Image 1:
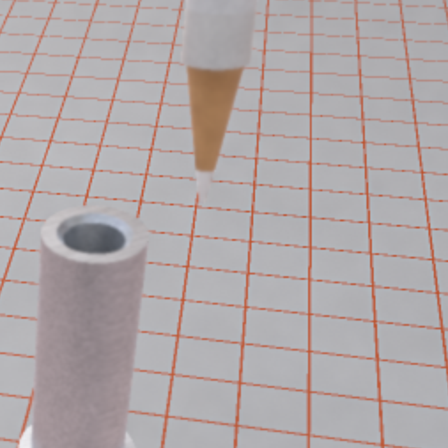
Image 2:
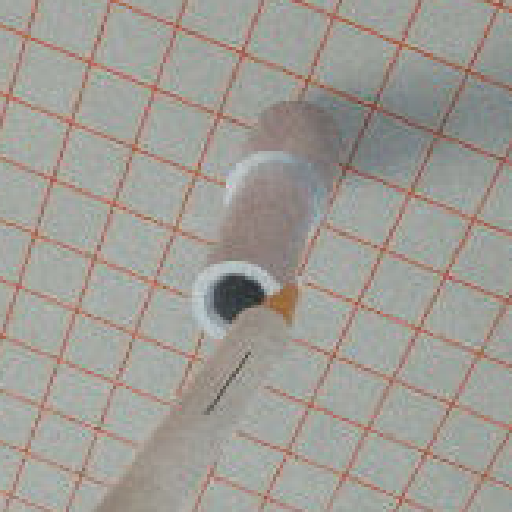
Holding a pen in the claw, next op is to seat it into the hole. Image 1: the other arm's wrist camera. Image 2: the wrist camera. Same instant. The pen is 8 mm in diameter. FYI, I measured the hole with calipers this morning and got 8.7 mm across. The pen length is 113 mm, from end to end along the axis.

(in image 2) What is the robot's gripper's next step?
Tilt the pen's back end 9° right, pivoting on its leading end. Shift the pen 0.0078 m left and 0.0132 m away from the camera. Then slide it straight in.
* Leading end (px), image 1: (201, 202)
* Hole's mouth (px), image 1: (94, 233)
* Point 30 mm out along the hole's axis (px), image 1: (111, 24)
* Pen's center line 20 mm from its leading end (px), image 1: (217, 42)
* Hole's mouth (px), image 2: (238, 303)
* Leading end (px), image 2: (301, 277)
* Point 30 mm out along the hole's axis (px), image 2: (201, 405)
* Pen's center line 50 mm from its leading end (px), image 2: (173, 461)
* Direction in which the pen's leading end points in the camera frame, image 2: [0.33, -0.41, 0.85]
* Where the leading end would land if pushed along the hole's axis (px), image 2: (310, 246)
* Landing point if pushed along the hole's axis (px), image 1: (191, 270)
